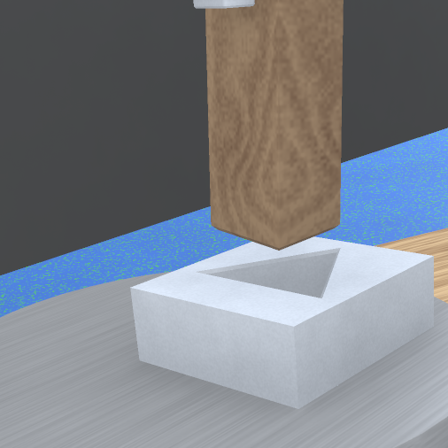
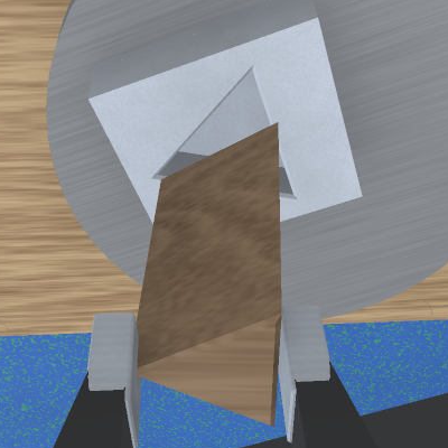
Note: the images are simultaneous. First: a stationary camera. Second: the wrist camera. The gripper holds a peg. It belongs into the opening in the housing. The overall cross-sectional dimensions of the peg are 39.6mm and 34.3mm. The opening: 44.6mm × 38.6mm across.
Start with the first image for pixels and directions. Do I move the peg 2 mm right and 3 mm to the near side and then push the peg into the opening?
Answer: Not yet. Tilt the peg's back end 3° left and 4° to the near side, pivoting on its tip. Twist it 18° counterclockwise, as seen from its back end. Then make that move, and guide it straight in.
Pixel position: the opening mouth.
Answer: [285, 271]
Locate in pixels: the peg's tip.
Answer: [276, 235]
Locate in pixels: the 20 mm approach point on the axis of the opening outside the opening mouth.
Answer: [281, 205]
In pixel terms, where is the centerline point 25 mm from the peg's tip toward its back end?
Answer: [276, 150]
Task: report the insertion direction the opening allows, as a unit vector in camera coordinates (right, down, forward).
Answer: [0.05, 0.93, 0.35]
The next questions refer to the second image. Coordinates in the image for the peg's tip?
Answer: [237, 178]
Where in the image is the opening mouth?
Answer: [234, 151]
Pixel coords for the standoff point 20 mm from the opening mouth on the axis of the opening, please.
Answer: [238, 187]
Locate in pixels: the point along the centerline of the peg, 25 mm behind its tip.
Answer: [234, 230]
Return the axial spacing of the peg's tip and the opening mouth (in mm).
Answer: 10
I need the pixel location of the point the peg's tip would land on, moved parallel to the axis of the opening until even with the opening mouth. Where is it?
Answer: [235, 160]
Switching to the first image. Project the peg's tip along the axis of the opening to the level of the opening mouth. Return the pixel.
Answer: [279, 269]
